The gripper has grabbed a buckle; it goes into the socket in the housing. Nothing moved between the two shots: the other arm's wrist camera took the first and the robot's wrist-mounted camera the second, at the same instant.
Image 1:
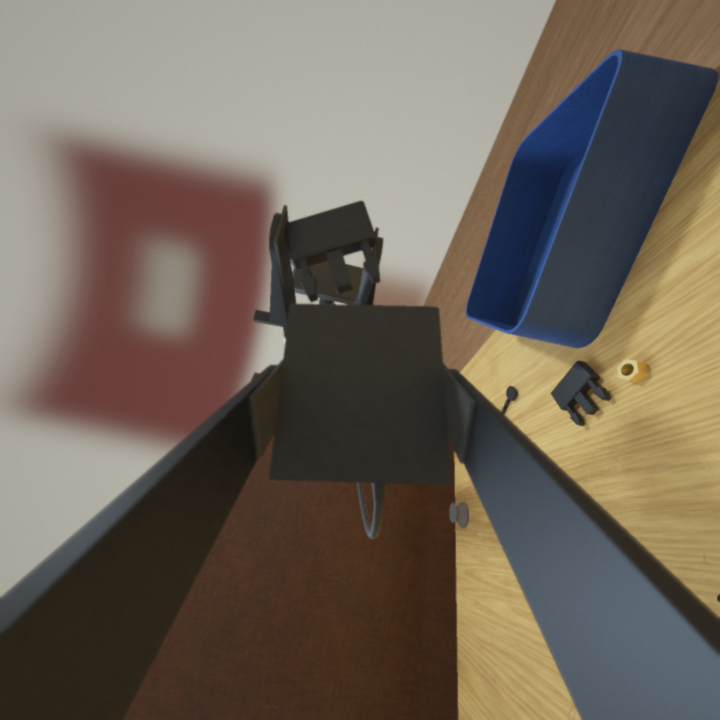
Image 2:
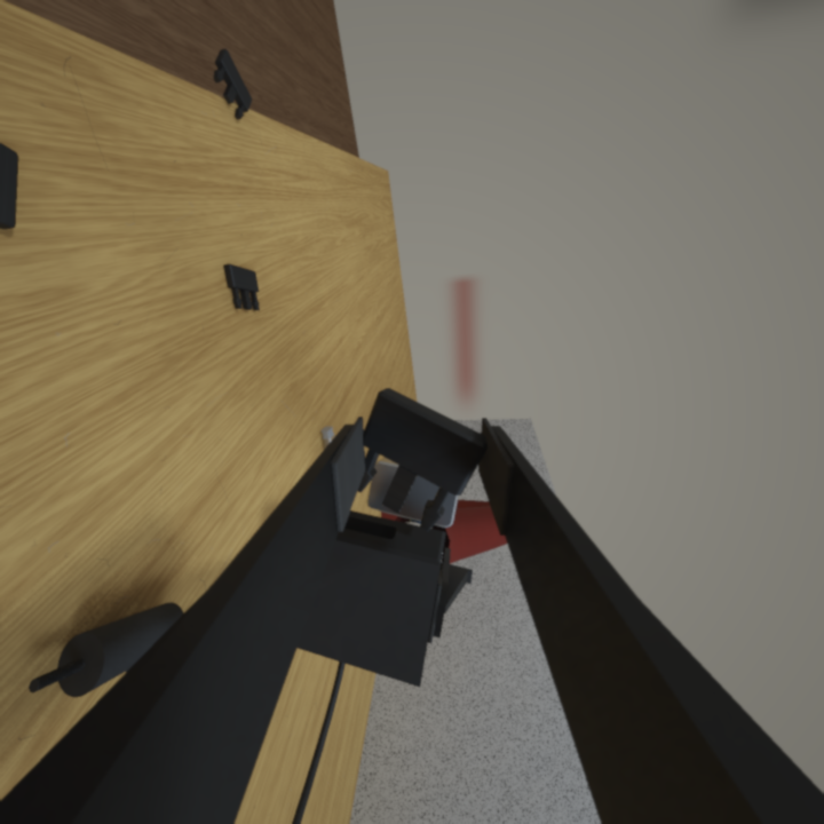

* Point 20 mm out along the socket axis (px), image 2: (351, 476)
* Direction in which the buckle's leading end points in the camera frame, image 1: [0.25, 0.92, -0.30]
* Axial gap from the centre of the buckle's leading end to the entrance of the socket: 9.3 mm
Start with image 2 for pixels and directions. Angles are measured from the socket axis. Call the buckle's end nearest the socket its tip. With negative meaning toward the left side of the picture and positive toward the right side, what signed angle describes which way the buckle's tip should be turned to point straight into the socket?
+15°
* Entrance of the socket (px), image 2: (349, 522)
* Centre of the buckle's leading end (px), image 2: (392, 505)
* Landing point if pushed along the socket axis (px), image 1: (343, 309)
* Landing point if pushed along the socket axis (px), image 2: (390, 526)
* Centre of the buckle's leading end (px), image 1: (344, 289)
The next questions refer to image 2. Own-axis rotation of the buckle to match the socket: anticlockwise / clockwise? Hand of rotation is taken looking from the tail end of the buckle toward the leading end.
Anticlockwise
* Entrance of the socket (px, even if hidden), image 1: (379, 313)
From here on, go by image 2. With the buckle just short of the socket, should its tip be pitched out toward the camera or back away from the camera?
Out toward the camera
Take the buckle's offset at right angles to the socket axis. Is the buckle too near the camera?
Yes
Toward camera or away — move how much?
1.5 mm away from the camera.
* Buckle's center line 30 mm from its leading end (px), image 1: (328, 232)
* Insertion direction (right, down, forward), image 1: [-0.03, 0.95, -0.30]
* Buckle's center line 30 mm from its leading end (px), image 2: (423, 437)
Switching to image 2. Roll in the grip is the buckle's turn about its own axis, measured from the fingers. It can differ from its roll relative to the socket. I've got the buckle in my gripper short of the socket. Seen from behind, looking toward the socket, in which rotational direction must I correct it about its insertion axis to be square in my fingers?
Counter-clockwise
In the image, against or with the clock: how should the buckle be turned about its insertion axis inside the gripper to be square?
against the clock
